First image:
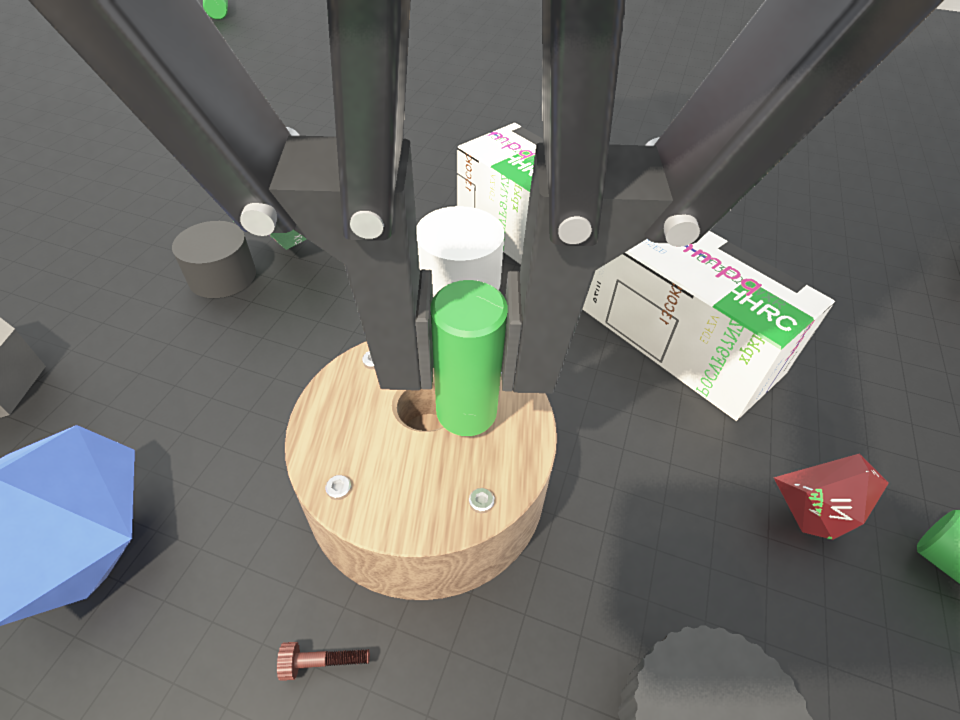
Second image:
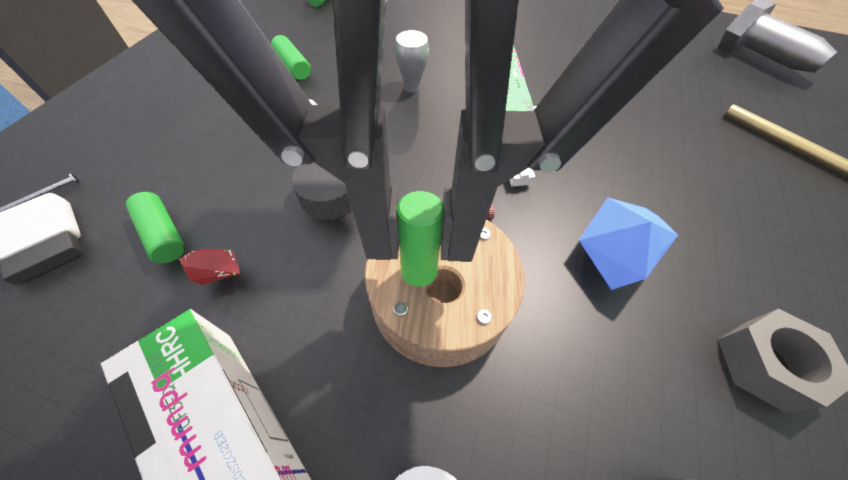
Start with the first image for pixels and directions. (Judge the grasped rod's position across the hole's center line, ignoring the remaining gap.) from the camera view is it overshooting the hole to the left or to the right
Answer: to the right
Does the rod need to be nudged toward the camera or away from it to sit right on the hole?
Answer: Away from it
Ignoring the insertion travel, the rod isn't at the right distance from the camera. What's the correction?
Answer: Move it farther from the camera.
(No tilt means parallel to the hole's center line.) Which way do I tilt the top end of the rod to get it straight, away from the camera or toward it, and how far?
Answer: Away from the camera, 4 degrees
